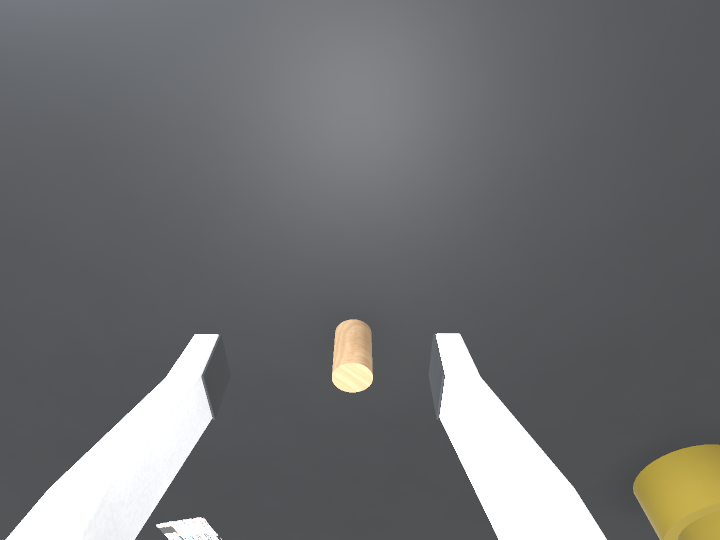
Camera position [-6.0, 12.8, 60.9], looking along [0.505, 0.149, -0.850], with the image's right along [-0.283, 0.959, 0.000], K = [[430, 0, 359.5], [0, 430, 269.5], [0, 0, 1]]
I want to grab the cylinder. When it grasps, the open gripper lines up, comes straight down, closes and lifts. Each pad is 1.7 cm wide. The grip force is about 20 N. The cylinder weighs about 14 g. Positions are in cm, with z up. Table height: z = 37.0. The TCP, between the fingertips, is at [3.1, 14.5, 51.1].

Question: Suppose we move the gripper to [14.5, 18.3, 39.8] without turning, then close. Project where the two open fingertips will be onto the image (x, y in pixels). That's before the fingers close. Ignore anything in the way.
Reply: [306, 372] and [398, 372]

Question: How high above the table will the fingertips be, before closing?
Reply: 2.8 cm

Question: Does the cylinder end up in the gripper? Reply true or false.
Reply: true
